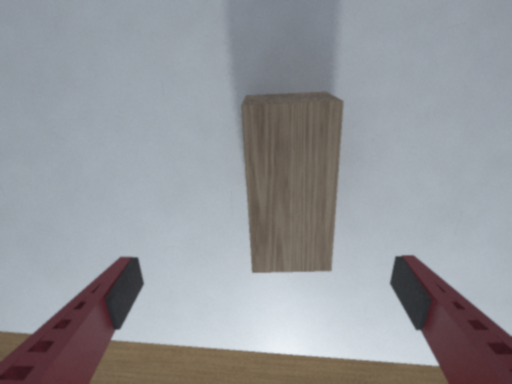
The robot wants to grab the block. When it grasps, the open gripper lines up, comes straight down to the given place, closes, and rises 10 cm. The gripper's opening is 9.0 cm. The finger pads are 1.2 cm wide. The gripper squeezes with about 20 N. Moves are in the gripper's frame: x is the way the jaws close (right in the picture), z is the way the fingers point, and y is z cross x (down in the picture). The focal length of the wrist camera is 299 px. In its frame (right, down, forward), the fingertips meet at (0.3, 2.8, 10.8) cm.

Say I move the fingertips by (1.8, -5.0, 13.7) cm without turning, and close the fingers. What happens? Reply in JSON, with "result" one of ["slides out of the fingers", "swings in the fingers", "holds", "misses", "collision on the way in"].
{"result": "slides out of the fingers"}

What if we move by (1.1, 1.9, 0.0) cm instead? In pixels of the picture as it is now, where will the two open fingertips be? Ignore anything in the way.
(178, 310) and (412, 310)

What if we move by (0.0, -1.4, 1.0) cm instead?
(145, 224) and (387, 222)

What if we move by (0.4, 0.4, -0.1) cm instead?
(152, 282) and (402, 281)
